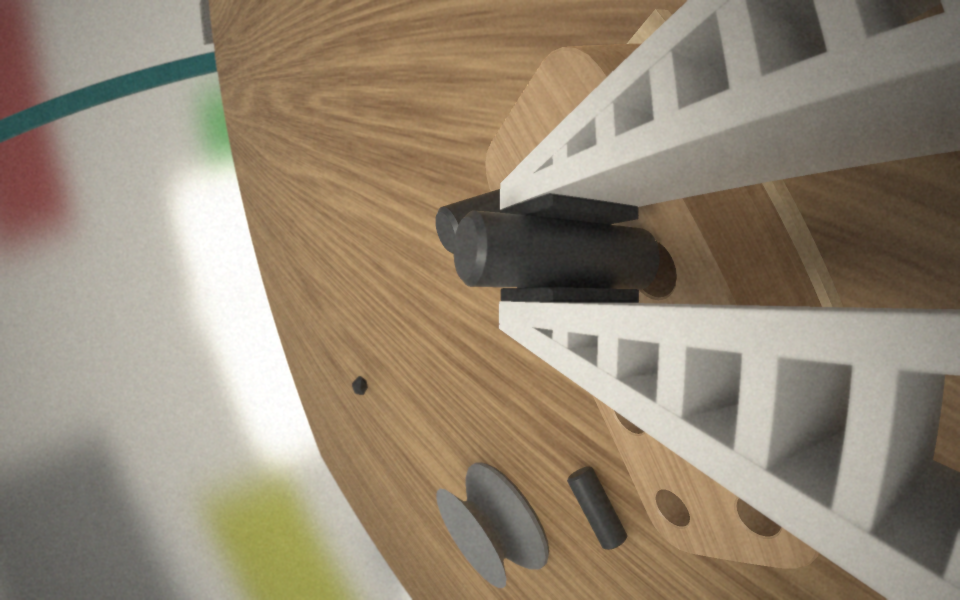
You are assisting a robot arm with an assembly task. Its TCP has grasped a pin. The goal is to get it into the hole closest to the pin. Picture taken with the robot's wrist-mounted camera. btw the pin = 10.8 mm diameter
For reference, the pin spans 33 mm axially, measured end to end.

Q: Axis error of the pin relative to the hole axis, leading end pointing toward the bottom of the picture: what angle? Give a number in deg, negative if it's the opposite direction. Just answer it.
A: 21
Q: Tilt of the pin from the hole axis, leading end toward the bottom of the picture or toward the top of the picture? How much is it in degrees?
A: 21° down
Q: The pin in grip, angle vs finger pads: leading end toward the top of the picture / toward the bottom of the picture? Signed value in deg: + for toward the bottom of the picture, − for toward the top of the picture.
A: 0
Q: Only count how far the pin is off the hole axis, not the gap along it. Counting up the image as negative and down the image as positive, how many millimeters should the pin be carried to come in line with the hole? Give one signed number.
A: +2.2 mm
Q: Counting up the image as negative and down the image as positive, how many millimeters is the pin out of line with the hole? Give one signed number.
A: -2.2 mm
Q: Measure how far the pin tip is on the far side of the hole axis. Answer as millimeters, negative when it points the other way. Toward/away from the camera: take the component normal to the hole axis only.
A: -0.8
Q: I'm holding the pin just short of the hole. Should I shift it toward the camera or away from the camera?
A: I should shift it away from the camera.
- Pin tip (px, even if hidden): (641, 259)
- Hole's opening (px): (650, 269)
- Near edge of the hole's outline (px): (670, 259)
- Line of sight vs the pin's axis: 47°
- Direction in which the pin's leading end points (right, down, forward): [0.92, 0.01, 0.40]
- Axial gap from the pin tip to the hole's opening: 1.8 mm
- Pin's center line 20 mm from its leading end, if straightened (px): (555, 300)
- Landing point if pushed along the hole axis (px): (648, 256)
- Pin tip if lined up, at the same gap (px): (644, 272)
